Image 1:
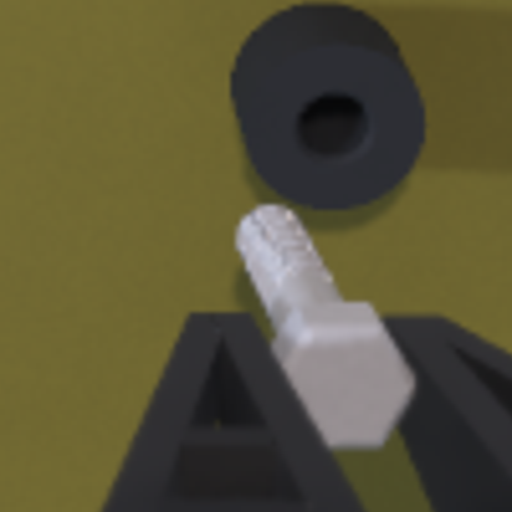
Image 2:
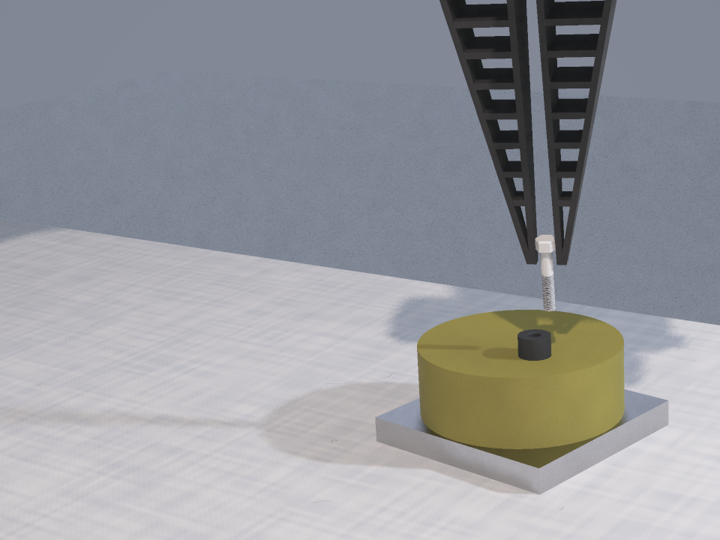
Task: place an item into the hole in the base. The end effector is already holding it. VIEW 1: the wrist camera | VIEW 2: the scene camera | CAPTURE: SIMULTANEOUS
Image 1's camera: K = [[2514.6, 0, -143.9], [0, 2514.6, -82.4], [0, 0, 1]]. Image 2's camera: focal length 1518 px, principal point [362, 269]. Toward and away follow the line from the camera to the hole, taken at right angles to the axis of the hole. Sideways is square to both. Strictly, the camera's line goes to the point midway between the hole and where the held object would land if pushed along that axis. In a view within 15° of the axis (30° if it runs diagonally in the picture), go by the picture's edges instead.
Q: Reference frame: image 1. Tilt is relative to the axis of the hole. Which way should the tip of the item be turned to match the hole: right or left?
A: Right
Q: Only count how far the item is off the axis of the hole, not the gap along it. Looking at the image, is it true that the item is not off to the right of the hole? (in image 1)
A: Yes
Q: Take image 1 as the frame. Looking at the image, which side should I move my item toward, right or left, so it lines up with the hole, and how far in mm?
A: Right, 7 mm
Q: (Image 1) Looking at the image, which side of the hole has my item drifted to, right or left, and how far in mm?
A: Left, 7 mm
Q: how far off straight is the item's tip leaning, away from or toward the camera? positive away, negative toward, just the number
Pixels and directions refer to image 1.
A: +8°
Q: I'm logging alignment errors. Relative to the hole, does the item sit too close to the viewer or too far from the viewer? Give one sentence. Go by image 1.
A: It sits too far from the viewer.
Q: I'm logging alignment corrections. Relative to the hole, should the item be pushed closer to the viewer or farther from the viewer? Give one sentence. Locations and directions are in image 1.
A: It should be pushed closer to the viewer.
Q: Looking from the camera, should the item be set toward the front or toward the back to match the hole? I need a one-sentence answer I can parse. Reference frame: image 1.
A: It should be set toward the front.
